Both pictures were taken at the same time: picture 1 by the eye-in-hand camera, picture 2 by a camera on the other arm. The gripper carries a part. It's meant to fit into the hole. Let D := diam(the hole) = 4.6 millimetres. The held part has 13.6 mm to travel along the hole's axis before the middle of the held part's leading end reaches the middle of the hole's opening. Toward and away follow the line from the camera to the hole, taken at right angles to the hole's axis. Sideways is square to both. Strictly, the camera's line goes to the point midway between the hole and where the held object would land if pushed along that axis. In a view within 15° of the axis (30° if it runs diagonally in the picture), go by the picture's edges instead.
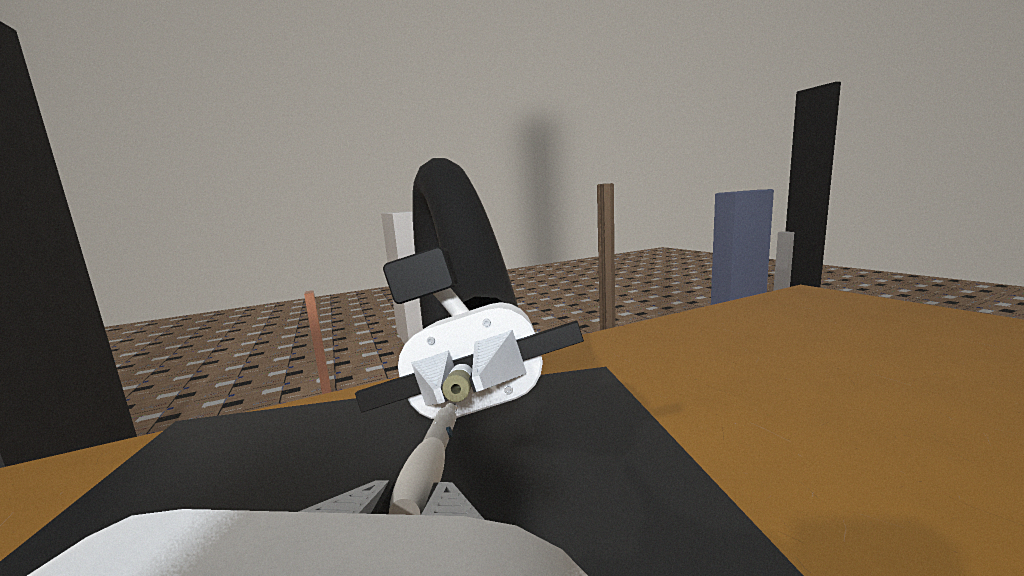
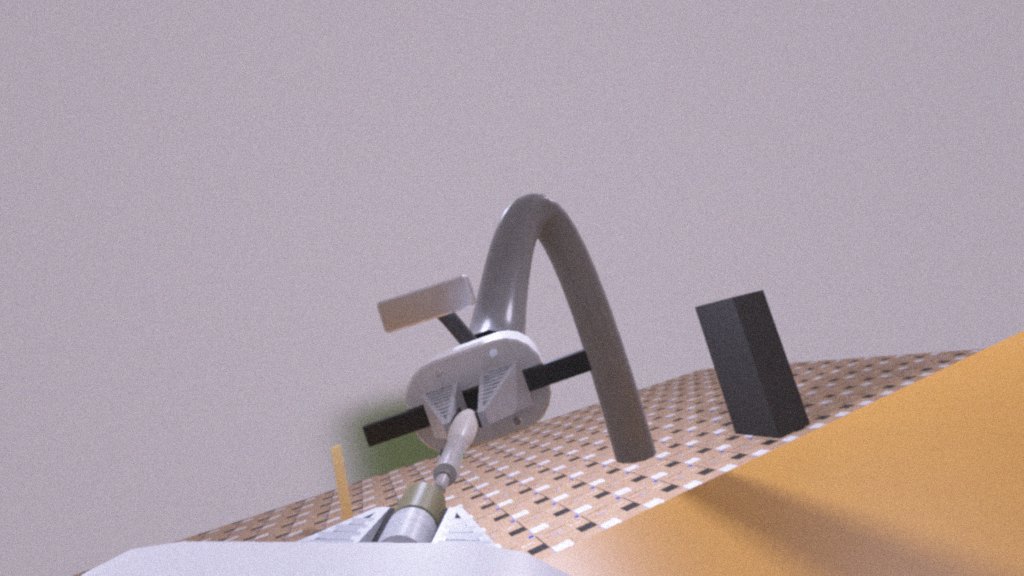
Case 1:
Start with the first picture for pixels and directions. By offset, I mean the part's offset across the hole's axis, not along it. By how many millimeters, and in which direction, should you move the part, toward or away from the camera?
3.5 mm toward the camera
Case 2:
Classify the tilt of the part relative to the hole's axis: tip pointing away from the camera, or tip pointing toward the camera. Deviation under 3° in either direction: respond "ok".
ok
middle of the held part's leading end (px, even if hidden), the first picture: [450, 407]
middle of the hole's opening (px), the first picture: [455, 389]
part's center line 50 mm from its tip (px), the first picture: [424, 468]
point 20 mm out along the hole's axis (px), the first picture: [448, 403]
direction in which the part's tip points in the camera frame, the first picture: [0.01, -0.07, 1.00]
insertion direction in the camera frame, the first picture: [0.00, -0.04, 1.00]
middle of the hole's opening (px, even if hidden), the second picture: [423, 504]
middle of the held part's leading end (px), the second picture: [438, 490]
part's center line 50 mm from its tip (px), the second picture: [462, 432]
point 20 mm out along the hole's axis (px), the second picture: [437, 469]
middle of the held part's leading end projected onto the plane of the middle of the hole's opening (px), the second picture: [428, 516]
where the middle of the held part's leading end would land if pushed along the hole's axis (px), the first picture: [455, 397]
